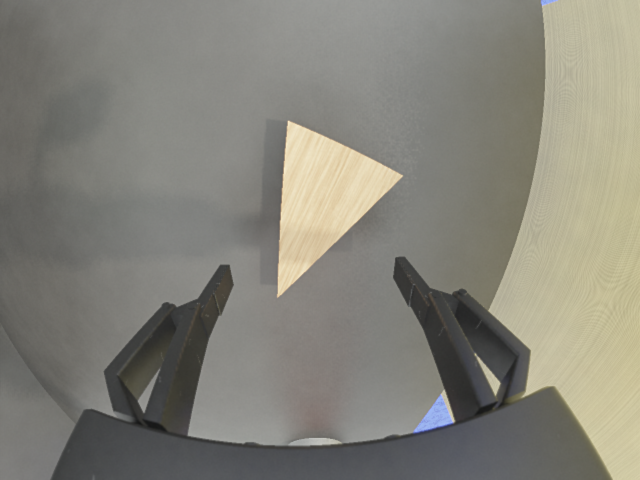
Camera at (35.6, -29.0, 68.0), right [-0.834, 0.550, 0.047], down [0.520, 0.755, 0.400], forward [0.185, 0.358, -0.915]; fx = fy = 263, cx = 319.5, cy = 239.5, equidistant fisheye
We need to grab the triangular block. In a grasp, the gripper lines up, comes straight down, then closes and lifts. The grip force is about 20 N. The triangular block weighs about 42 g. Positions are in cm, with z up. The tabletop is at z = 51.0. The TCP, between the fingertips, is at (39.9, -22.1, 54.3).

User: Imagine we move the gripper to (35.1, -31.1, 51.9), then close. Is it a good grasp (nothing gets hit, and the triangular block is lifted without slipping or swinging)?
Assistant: No.

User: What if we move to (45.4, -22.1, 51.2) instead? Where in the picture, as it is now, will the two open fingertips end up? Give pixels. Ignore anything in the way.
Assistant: (194, 285) and (318, 283)

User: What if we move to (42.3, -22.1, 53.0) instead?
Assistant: (212, 281) and (357, 276)

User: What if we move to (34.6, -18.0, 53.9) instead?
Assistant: (339, 276) and (475, 265)
